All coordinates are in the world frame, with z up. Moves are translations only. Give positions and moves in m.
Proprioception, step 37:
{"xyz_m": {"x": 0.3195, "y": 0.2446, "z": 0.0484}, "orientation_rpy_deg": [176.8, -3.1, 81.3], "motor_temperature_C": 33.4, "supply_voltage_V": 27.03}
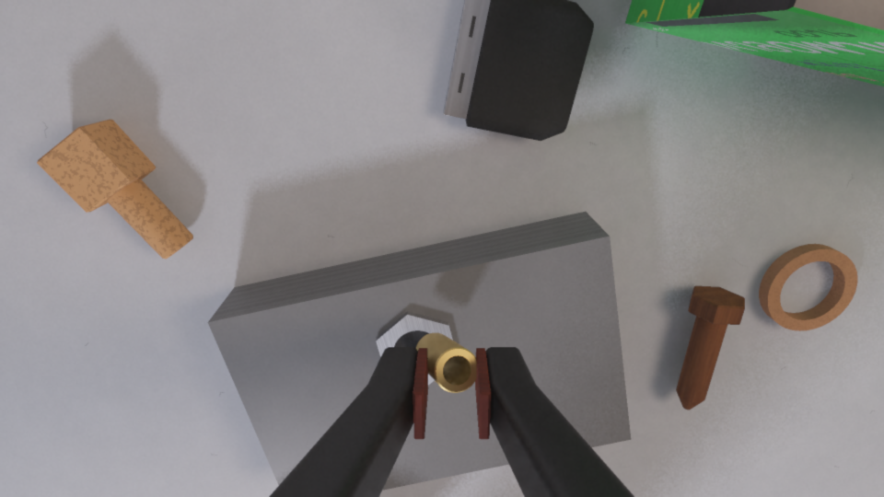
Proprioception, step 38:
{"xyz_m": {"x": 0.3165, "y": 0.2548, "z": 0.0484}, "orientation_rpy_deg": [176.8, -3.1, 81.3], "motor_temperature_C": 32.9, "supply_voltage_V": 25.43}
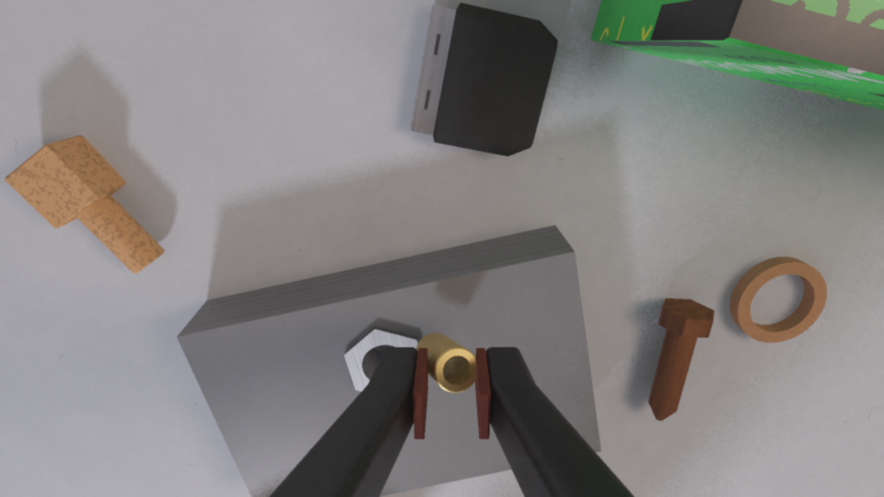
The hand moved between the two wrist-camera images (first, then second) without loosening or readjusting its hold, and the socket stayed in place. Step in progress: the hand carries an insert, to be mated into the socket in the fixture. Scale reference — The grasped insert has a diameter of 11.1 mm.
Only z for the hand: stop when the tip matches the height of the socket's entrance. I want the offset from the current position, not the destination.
{"x": 0.0000, "y": 0.0000, "z": -0.0071}

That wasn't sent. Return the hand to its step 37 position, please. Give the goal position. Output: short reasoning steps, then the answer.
Now at {"x": 0.3165, "y": 0.2548, "z": 0.0484}
Move by {"x": 0.0030, "y": -0.0102, "z": 0.0000}
x: 0.3165 + 0.0030 = 0.3195
y: 0.2548 - 0.0102 = 0.2446
z: 0.0484 + 0.0000 = 0.0484
Final answer: {"x": 0.3195, "y": 0.2446, "z": 0.0484}
